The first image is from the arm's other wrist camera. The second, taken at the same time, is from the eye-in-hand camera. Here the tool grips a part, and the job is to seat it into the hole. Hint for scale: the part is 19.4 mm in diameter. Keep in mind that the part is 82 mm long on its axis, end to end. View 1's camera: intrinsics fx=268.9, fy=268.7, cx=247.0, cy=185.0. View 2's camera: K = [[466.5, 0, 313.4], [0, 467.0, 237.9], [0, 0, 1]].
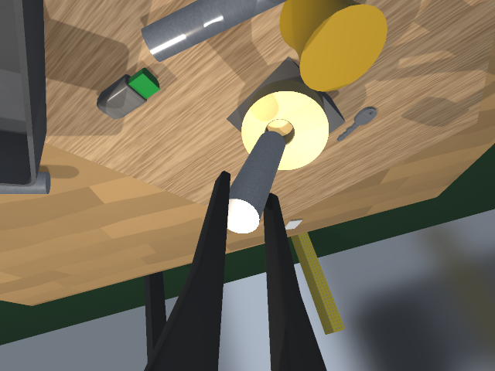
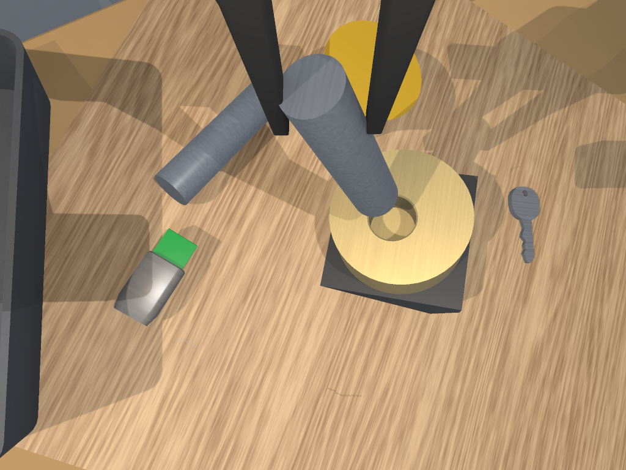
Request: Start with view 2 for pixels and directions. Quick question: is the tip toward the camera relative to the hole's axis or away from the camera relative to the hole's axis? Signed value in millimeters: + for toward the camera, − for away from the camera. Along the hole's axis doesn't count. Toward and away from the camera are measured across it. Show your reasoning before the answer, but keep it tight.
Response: View 2: tip at (375, 195), hole at (392, 217)
View 1: tip at (271, 144), hole at (279, 133)
Let g be the gap along the axis, d the offset away from view 2's camera, and s the offset to the right in view 2
s ≈ -6.9 mm
In view 2 it looks 9.5 mm out along the axis: 0.32 g + 0.95 d + 0.05 s = 9.5
In view 1 it looks 7.6 mm out along the axis: 0.44 g - 0.76 d + 0.48 s = 7.6
Solving: g = 27.0 mm, d = 1.3 mm
Answer: -1.3
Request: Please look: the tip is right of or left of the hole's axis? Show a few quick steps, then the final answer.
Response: Tip at (375, 195), hole at (392, 217)
Gap along the axis ≈ 26.7 mm
Pushed straight in, it lands at (377, 215)
Its miss has a component of 14.7 px left
Scale that way ≈ 2.13 px/mm
Offset = 14.7 / 2.13 = 6.9 mm
Answer: Left
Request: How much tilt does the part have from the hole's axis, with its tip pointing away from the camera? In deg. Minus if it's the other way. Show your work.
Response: Tip at (375, 195)
50 mm back along its center line: (343, 141)
If it were straight, that would be at (368, 137)
The difference has a component of 0.0 px away from the camera
At about 2.79 px/mm, that's 0.0 / 2.79 = 0.0 mm
Its back end leans asin(0.0 / 50) = 0° that way
Answer: 0
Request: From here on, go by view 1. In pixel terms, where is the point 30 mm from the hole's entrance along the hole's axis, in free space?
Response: (278, 152)
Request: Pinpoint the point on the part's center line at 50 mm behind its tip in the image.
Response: (254, 180)
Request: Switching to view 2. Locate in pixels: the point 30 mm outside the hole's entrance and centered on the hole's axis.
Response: (391, 193)
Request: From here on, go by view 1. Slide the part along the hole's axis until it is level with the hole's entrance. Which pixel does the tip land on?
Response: (273, 127)
